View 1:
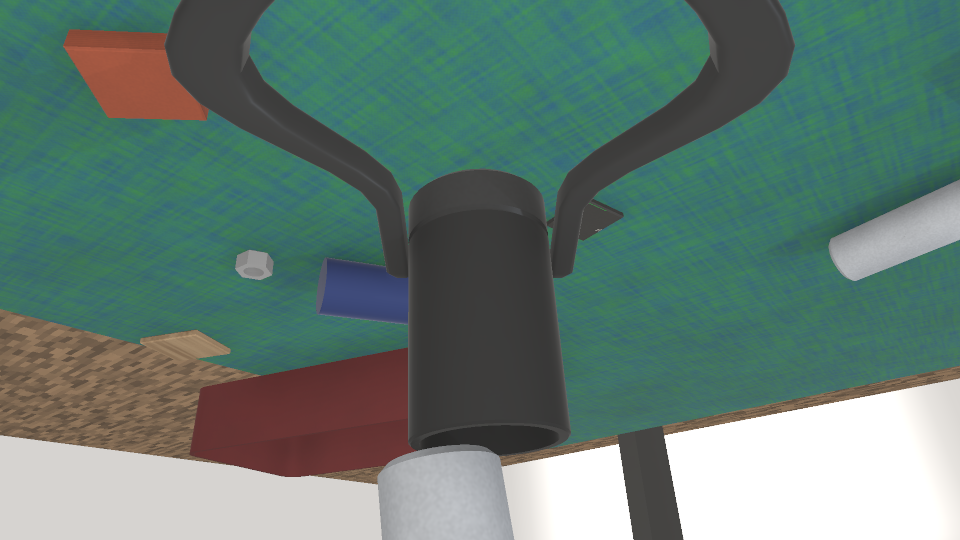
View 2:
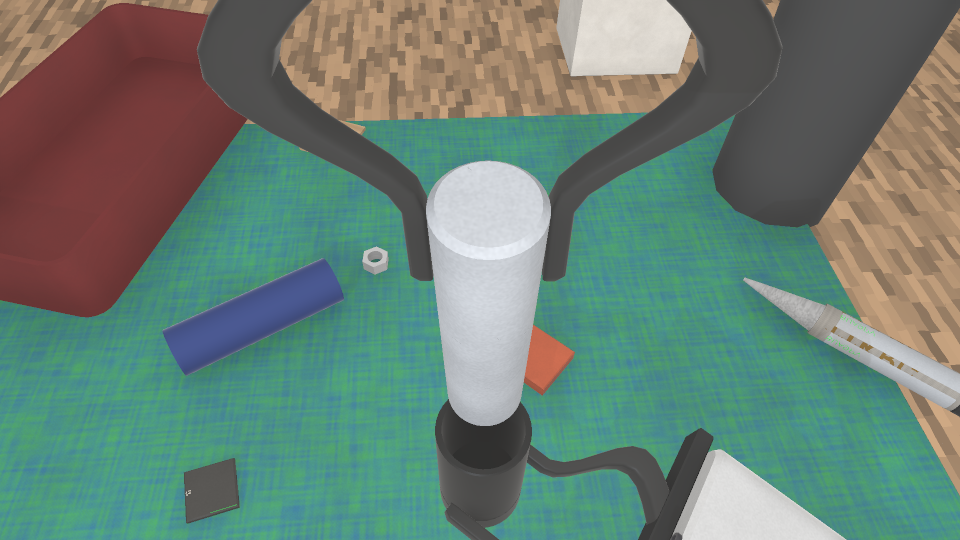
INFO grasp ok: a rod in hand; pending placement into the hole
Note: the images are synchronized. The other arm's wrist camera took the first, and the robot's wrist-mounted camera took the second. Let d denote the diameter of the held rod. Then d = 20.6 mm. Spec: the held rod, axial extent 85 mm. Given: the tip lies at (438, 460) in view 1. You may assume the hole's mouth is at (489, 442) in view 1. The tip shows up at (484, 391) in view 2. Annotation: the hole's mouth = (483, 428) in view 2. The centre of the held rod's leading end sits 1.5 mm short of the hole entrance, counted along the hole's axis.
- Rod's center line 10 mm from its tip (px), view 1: (446, 523)
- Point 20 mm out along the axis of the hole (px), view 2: (485, 393)
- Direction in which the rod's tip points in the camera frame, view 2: [0.00, 0.53, 0.85]
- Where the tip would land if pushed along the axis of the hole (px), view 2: (484, 394)
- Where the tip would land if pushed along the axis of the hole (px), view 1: (438, 451)
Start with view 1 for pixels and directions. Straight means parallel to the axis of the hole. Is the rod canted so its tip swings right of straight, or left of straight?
Left
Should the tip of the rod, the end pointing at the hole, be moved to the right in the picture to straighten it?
Yes
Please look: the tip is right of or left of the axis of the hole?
Left
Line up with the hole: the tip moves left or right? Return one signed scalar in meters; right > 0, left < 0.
0.0086
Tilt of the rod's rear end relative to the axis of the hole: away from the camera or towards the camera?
Towards
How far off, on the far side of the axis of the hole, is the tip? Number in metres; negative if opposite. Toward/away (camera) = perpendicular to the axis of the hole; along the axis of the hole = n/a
0.0055
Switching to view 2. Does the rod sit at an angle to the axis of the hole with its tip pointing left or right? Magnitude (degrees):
Right, 1 degree
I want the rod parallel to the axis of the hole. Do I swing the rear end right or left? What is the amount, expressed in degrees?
Right, 1 degree
